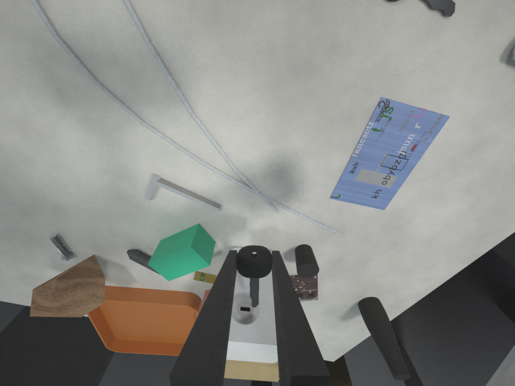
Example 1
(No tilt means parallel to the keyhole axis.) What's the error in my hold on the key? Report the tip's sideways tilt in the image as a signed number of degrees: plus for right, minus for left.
12°
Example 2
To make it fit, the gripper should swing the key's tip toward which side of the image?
Left
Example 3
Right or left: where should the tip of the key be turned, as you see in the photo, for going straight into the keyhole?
left
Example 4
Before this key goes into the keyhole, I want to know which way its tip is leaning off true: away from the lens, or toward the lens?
Toward the lens
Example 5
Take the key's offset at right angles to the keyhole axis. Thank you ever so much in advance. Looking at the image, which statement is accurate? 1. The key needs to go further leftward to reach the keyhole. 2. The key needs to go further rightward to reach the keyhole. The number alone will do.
1
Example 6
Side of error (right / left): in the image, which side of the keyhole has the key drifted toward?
Right
